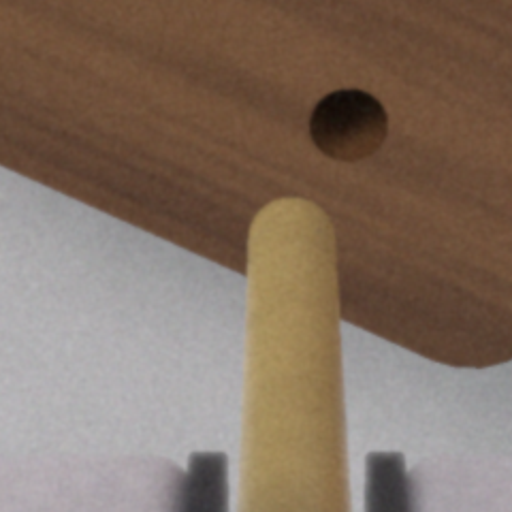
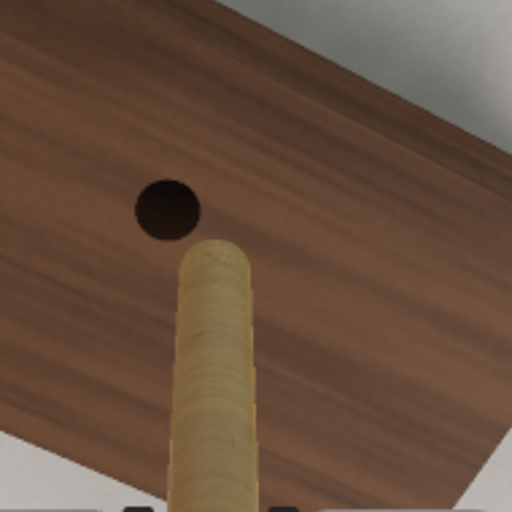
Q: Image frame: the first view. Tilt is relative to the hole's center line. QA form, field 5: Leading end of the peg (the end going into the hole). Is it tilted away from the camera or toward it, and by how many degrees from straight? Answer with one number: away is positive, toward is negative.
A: 3°

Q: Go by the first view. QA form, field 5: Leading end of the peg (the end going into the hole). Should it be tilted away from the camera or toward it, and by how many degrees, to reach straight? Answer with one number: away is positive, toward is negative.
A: -3°

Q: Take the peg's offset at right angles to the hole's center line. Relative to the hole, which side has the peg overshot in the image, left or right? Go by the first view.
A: Left

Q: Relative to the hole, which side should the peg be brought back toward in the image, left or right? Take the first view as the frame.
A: Right

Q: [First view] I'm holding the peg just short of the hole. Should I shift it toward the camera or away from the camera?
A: I should shift it toward the camera.

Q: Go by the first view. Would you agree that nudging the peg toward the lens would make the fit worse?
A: No
